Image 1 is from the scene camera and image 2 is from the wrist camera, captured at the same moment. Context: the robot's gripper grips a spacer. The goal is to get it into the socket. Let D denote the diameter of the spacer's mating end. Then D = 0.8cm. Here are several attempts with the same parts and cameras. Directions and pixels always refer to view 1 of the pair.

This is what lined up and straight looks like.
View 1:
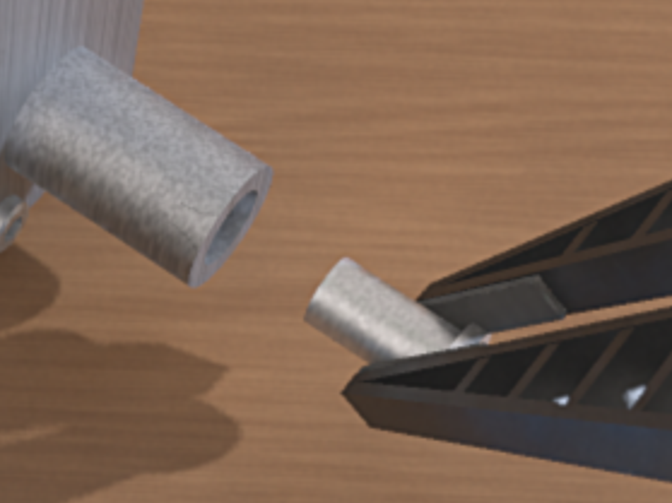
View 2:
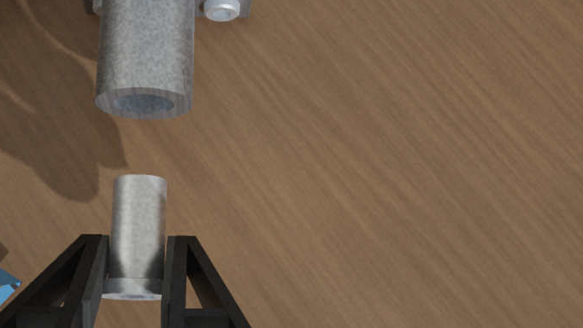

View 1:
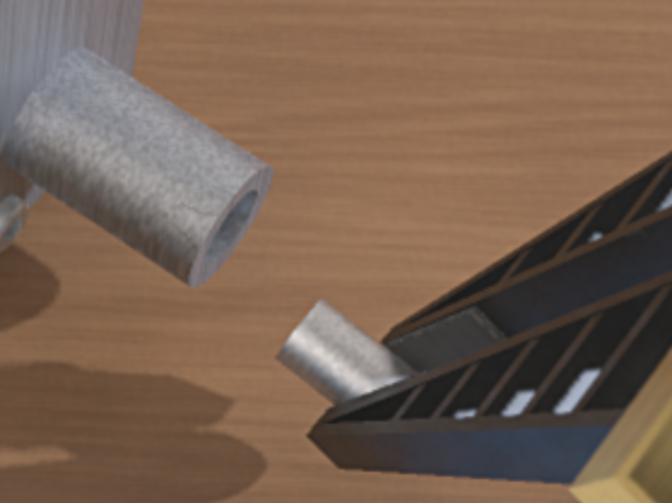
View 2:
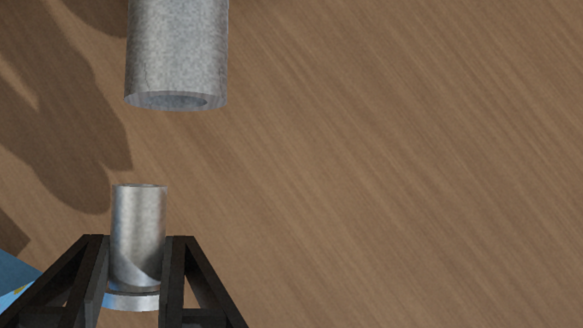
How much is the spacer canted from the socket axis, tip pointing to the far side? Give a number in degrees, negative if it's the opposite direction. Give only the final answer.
-8

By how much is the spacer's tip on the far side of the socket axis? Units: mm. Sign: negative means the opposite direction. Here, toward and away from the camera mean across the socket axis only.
-1

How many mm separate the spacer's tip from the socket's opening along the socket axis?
12 mm

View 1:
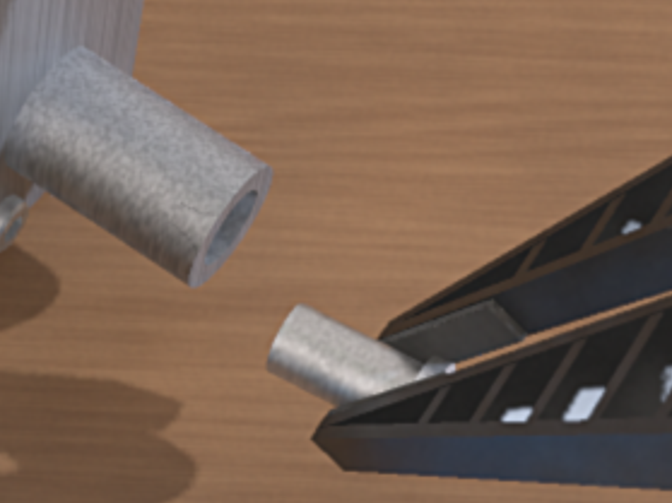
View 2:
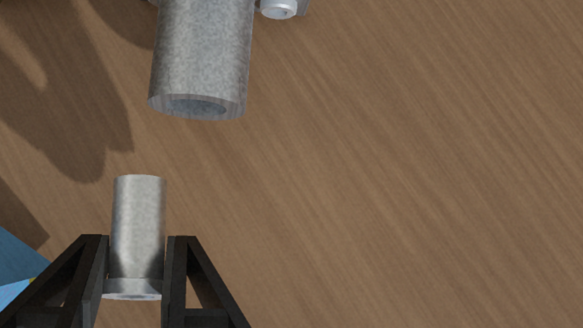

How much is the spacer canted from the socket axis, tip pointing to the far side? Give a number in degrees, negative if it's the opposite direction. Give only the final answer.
+2

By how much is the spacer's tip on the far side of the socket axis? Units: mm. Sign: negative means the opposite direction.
-3

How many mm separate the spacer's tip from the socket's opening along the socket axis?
12 mm

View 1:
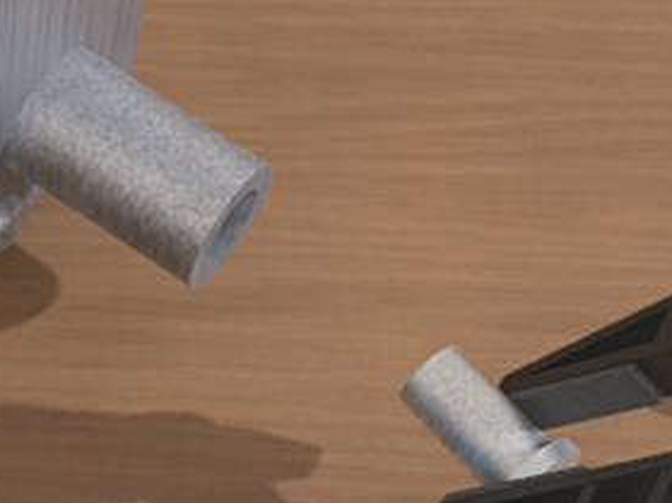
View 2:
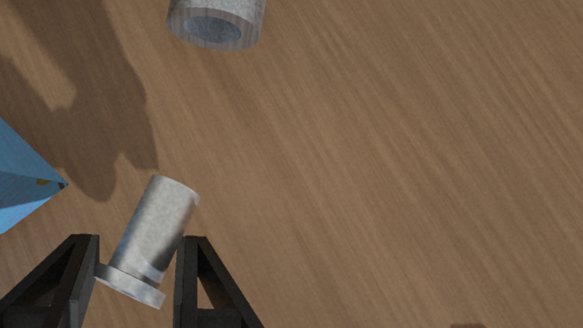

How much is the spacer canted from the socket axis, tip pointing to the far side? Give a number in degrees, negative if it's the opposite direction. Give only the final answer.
+7

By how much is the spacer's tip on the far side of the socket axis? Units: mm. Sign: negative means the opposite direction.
+1

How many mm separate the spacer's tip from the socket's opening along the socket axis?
26 mm

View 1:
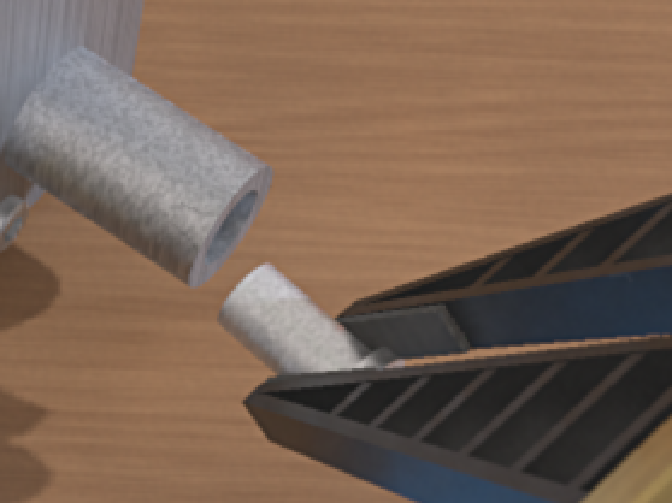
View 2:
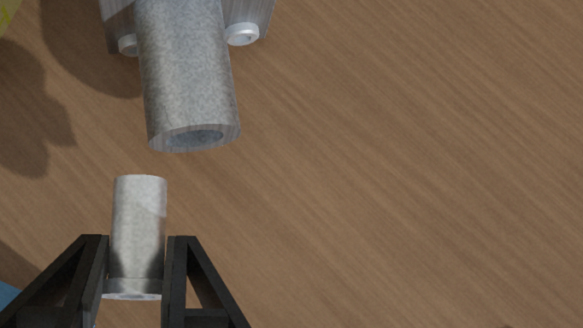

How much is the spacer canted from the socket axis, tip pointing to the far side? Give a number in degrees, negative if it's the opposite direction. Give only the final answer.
+4

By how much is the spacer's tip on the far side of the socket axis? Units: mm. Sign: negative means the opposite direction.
-10

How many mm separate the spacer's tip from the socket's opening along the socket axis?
7 mm
